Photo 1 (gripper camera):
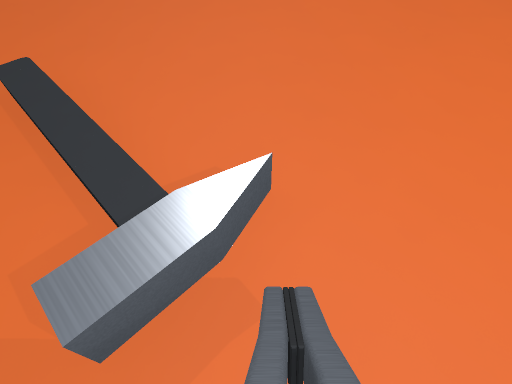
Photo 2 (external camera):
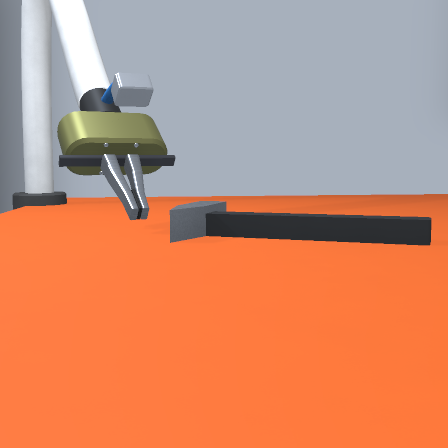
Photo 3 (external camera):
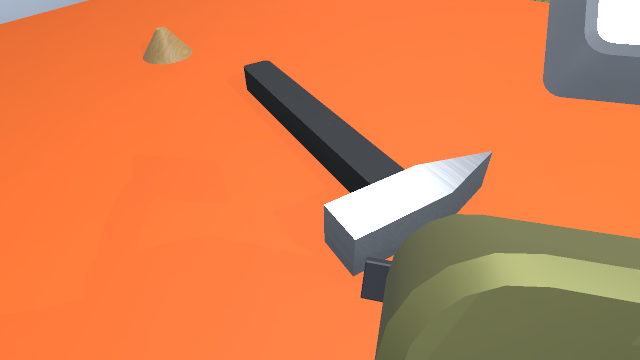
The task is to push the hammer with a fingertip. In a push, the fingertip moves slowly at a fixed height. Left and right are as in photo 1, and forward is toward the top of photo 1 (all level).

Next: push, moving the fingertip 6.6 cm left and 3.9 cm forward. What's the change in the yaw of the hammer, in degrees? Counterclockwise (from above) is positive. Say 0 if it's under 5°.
0

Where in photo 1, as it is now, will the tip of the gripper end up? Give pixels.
(142, 222)

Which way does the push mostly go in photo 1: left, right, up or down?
left

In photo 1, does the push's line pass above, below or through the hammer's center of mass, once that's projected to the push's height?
Through it

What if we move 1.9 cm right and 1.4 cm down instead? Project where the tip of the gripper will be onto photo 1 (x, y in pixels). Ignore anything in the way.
(330, 316)
